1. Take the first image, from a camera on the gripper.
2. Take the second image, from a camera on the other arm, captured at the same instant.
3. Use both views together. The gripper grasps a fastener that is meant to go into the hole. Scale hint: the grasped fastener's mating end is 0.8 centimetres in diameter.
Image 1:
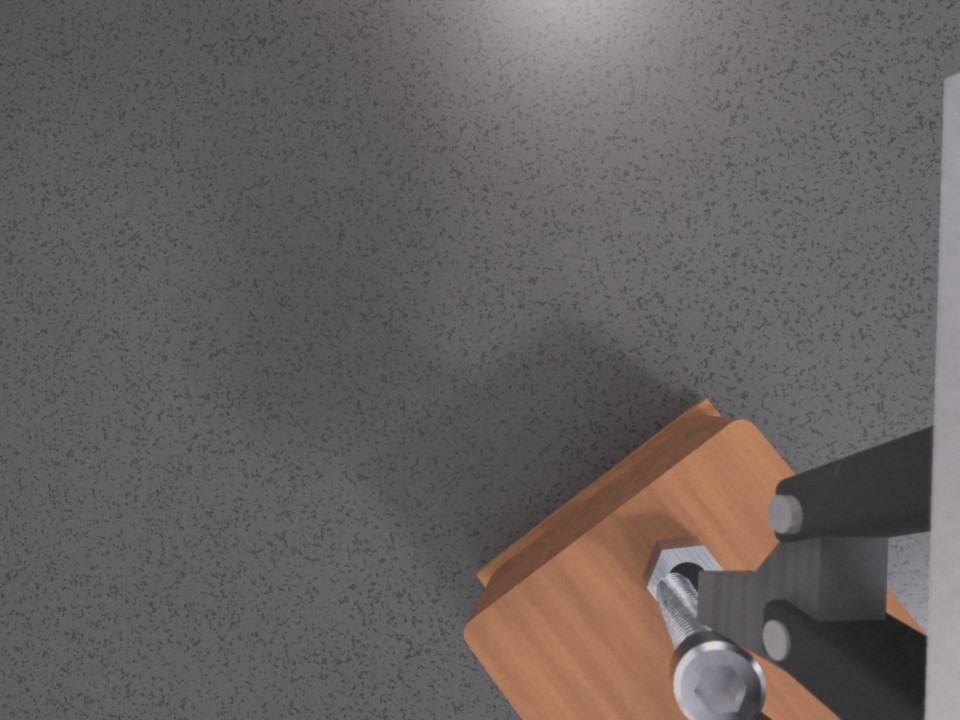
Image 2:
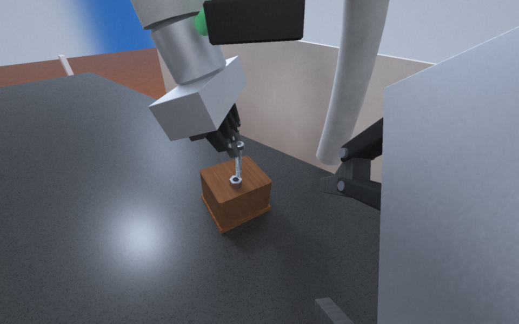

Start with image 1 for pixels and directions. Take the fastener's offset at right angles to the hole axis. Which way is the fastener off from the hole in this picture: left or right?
left
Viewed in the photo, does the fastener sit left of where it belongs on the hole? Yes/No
Yes
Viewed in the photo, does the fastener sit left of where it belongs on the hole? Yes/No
Yes
